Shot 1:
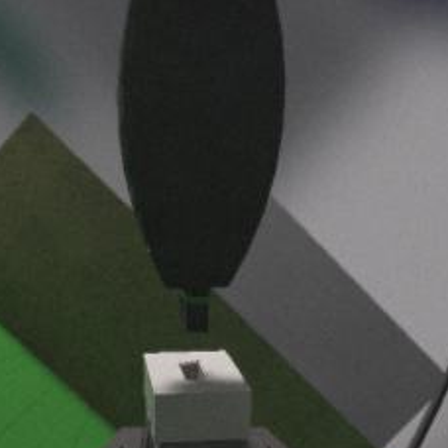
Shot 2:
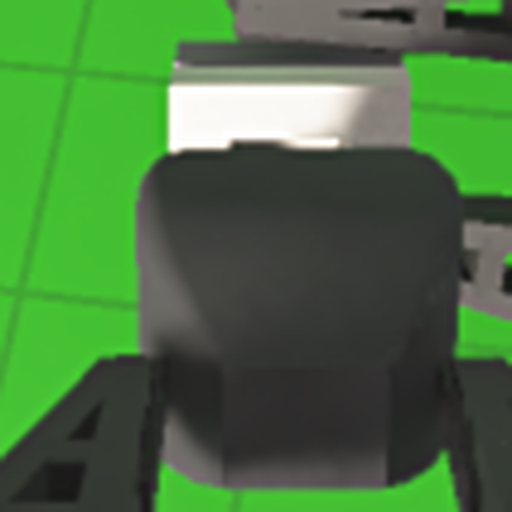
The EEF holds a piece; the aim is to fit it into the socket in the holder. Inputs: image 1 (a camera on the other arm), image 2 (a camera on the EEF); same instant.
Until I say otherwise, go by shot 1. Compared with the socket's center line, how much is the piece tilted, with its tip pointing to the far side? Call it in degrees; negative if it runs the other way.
0
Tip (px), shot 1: (193, 325)
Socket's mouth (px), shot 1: (193, 370)
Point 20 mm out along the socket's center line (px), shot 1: (193, 262)
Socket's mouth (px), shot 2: (290, 156)
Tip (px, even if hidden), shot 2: (291, 180)
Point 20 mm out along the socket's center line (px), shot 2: (293, 212)
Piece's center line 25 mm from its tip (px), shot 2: (295, 257)
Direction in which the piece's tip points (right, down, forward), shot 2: [0.01, -0.43, 0.90]
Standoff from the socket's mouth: 8.7 mm
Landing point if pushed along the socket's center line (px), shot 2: (289, 157)
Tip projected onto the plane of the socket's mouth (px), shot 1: (192, 370)
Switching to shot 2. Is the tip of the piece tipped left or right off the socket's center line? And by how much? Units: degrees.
0°
